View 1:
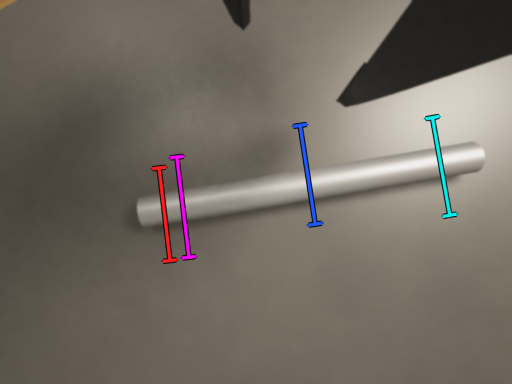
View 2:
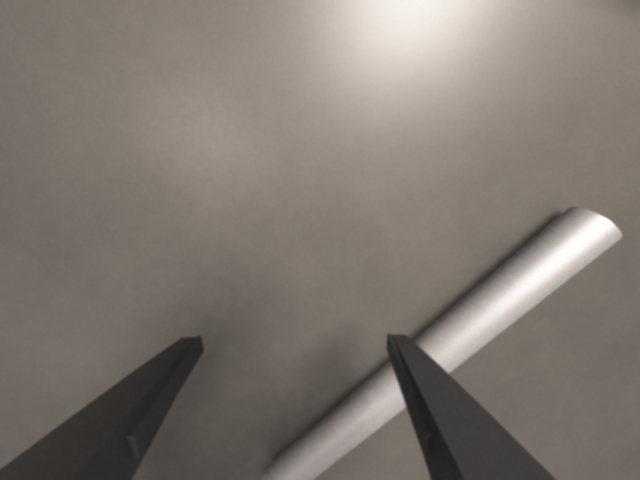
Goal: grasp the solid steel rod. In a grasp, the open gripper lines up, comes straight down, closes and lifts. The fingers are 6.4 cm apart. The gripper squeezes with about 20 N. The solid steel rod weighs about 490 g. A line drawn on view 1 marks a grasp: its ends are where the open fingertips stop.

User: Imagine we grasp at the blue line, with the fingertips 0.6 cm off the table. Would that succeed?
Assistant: Yes.
